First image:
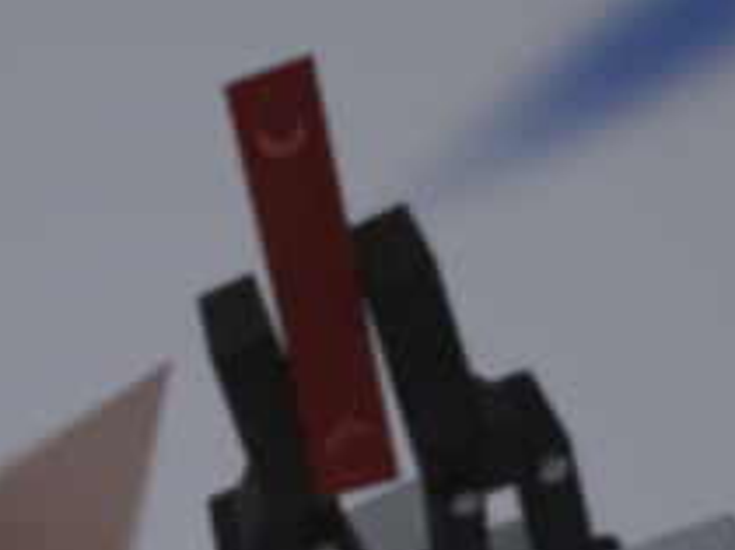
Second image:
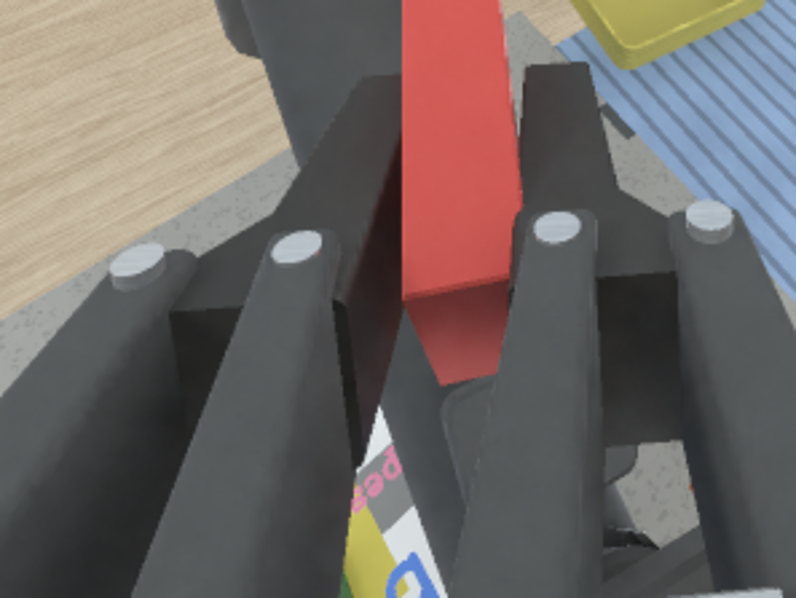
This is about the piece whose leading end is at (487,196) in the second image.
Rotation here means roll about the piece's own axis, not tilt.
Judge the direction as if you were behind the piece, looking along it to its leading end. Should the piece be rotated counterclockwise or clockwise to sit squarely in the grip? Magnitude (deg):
clockwise, 6.8°
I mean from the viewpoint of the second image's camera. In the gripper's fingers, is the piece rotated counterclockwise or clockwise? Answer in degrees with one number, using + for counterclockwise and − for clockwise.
+6.8
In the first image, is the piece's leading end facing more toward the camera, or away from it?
toward
